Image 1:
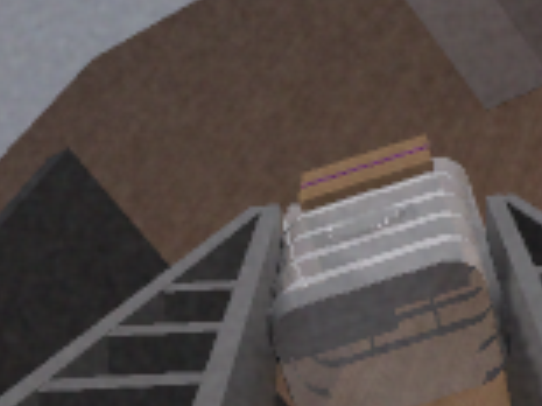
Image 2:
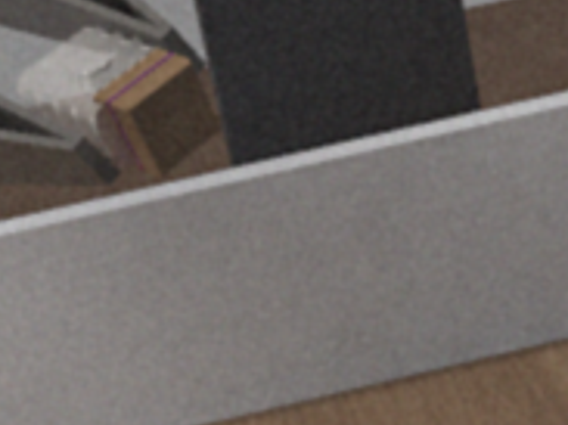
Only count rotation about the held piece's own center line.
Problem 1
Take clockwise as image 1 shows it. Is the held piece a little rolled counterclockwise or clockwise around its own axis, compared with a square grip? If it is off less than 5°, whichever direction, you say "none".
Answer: Counterclockwise
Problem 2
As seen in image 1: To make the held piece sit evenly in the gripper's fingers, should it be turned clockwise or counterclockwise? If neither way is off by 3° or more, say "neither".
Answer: Clockwise
